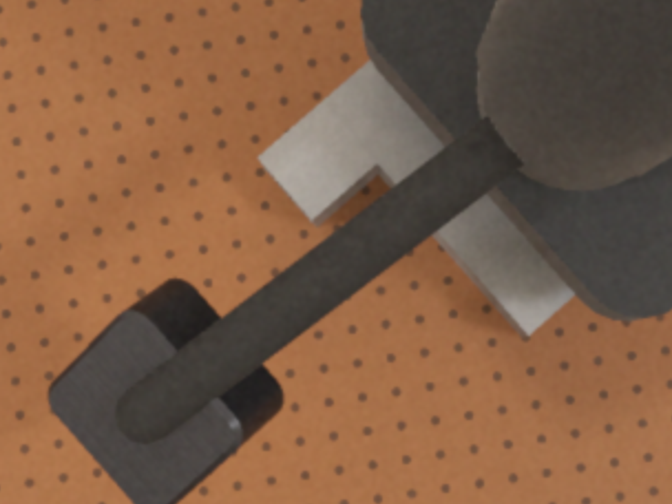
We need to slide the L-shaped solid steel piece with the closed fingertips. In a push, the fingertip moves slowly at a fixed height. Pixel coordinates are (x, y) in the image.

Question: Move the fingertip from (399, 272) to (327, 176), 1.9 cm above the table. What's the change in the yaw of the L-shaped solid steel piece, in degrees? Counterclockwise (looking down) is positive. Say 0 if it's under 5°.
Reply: -12

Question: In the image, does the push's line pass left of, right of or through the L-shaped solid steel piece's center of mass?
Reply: Left of it

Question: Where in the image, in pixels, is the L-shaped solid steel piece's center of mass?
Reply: (425, 189)

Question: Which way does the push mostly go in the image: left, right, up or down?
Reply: up
